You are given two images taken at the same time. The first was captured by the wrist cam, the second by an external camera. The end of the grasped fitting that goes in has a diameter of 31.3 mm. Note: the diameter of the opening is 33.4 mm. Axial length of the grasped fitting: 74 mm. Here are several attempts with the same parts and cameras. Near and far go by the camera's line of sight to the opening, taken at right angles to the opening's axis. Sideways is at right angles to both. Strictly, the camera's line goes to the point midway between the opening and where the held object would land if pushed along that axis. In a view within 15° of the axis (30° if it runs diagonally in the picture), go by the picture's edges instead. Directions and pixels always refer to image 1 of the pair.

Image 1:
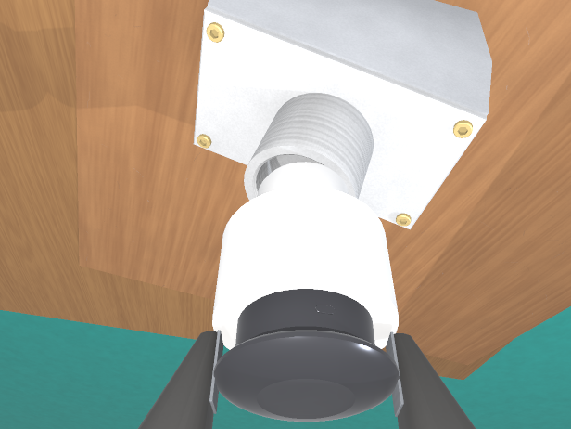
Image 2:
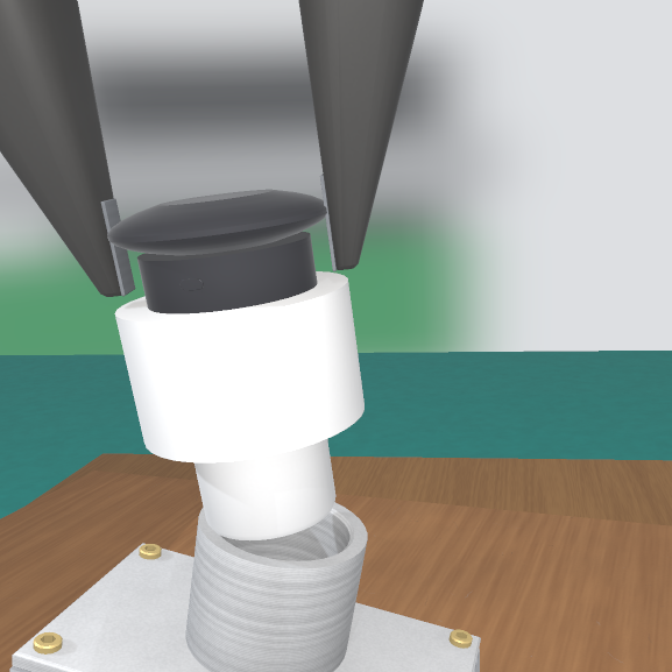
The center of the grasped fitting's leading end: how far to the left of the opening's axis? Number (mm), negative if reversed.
-1.6

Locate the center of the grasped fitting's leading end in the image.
[302, 196]

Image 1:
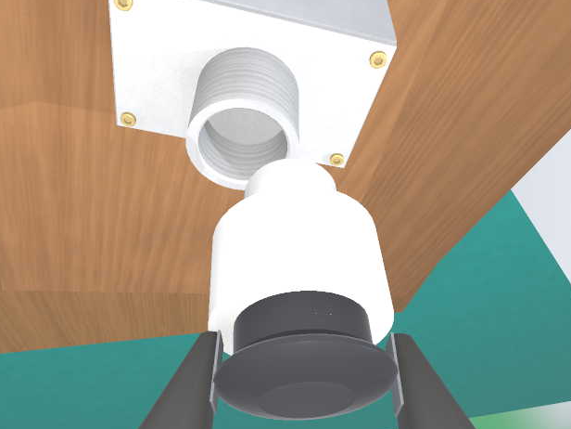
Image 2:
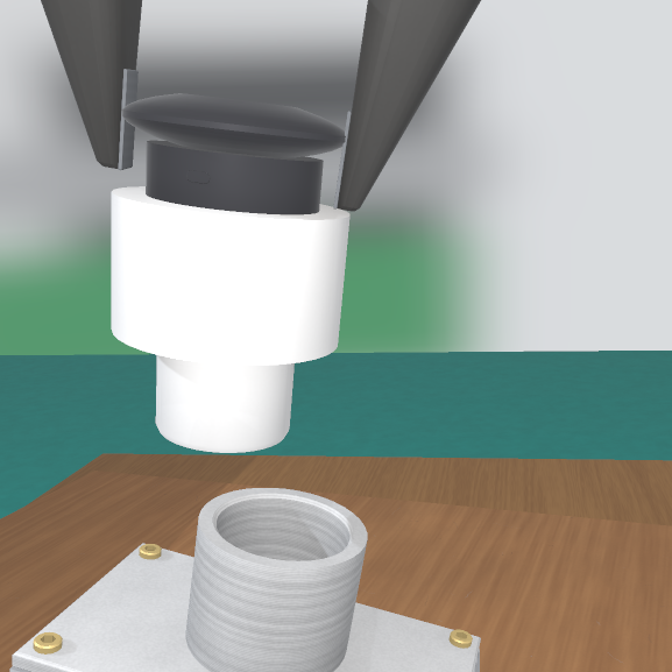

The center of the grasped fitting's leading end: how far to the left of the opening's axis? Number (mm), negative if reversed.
-17.7

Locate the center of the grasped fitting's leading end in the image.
[290, 192]

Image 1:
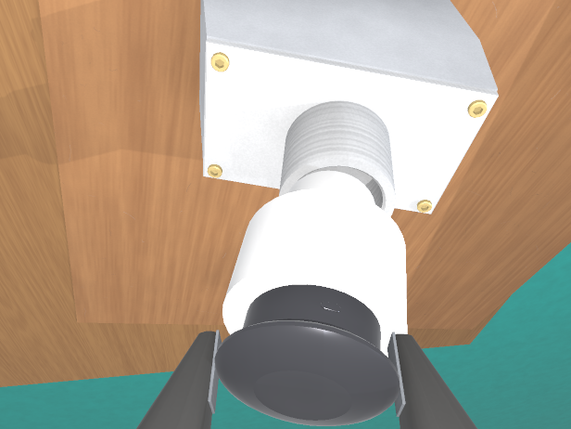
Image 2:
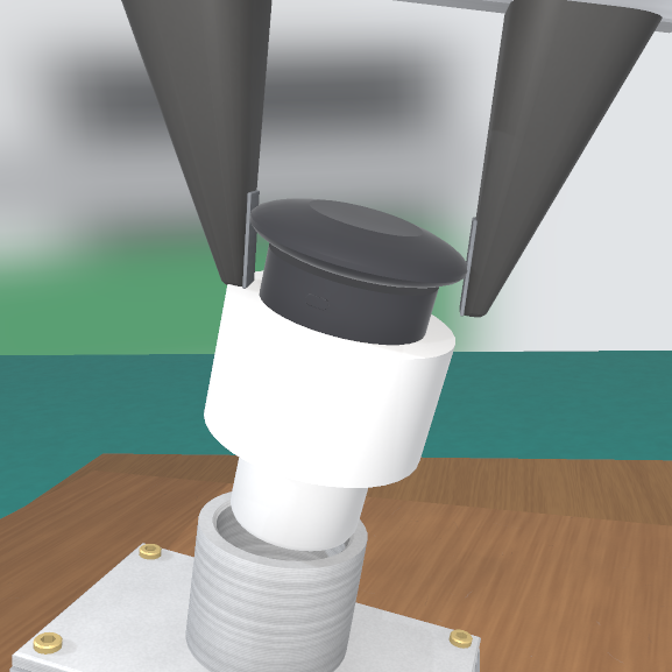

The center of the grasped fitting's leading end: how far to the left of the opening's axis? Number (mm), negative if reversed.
2.1

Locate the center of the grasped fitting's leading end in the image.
[330, 205]

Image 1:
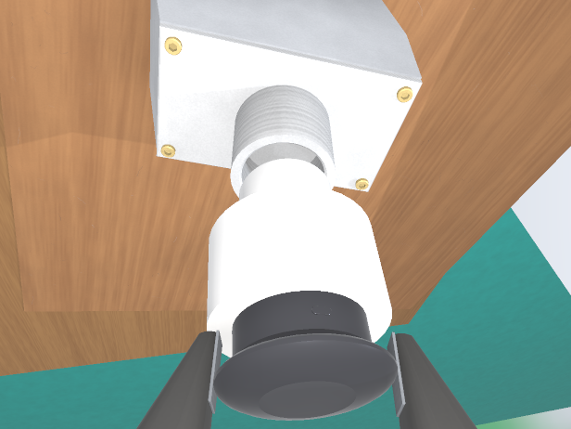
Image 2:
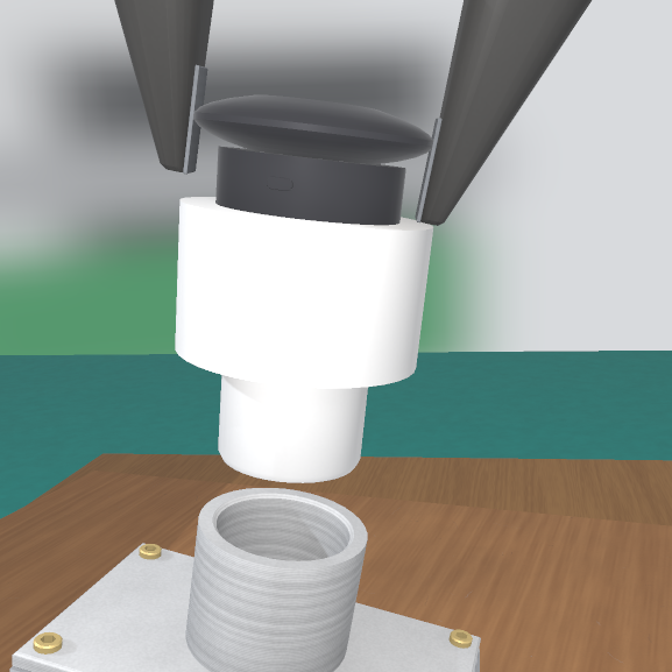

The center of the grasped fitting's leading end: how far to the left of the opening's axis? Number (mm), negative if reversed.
-0.6

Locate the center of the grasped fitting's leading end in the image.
[284, 192]

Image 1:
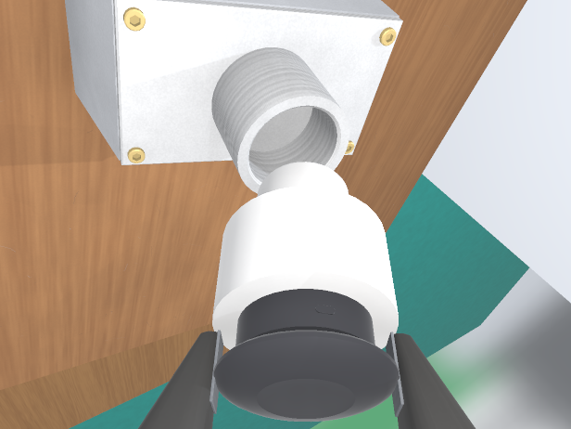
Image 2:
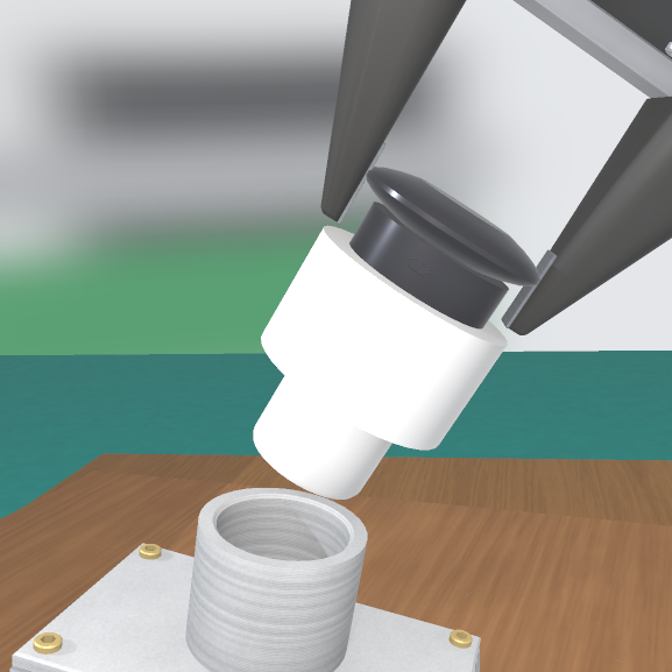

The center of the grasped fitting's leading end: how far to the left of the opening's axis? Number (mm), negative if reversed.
5.6

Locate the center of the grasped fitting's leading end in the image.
[302, 196]

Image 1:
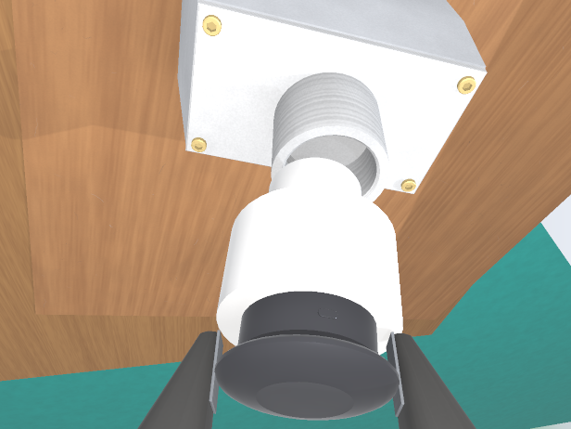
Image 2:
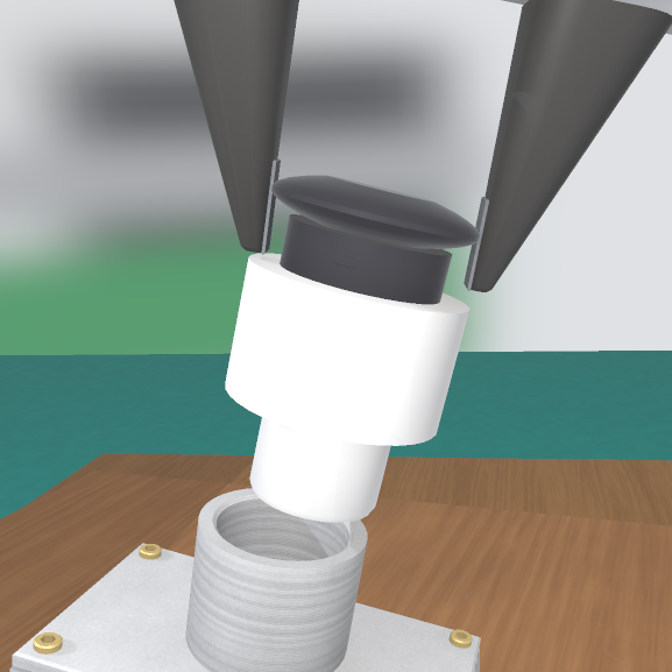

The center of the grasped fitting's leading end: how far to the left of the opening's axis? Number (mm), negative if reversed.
5.5

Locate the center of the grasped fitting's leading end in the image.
[314, 191]
